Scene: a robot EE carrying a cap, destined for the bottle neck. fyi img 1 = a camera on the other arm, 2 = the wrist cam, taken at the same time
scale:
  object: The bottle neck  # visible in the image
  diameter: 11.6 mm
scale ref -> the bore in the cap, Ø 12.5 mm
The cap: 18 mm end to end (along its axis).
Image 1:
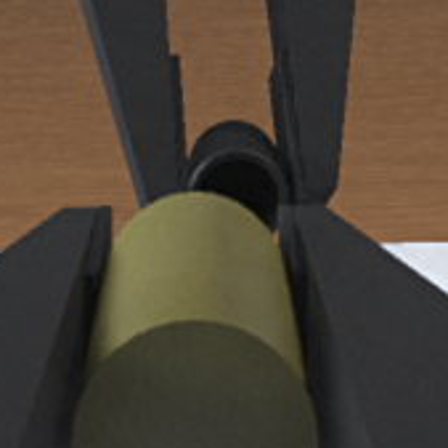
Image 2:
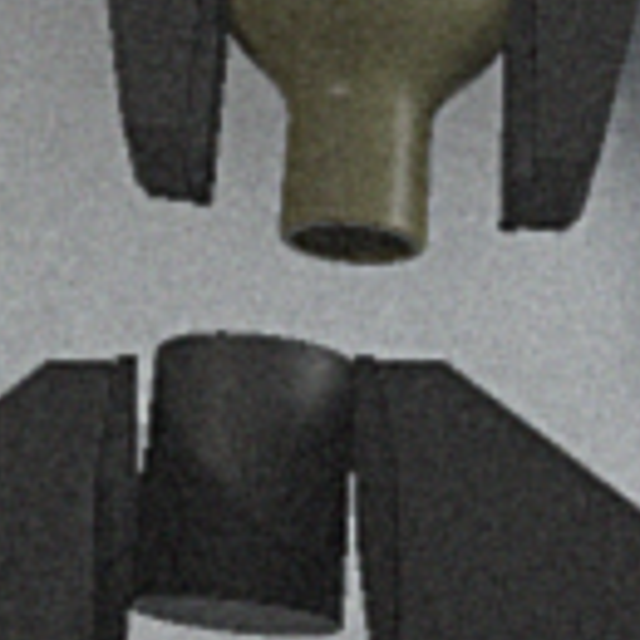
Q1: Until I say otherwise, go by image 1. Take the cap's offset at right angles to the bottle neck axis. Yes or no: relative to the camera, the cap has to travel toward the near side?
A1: No
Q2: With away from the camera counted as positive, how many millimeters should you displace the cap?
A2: 1.5 mm
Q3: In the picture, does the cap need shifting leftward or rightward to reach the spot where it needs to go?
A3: It needs shifting leftward.
